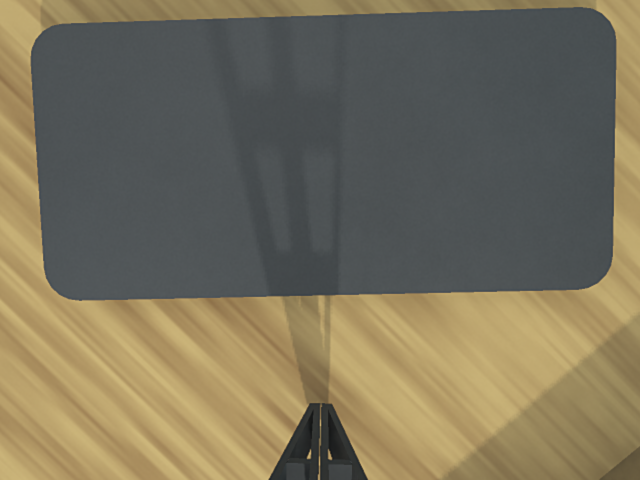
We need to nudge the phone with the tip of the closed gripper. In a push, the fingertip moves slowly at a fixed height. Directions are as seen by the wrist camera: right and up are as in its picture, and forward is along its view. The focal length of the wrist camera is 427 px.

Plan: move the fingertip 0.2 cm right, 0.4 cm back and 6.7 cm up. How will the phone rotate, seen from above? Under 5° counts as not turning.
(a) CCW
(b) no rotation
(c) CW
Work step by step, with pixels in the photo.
The push goes from [320, 420] to [325, 195].
In the photo, it goes mostly up.
The center of mass is at [323, 160].
The push's line passes through the center of mass.
Pushing up, through the center of mass, slides it with almost no turn.
Answer: b
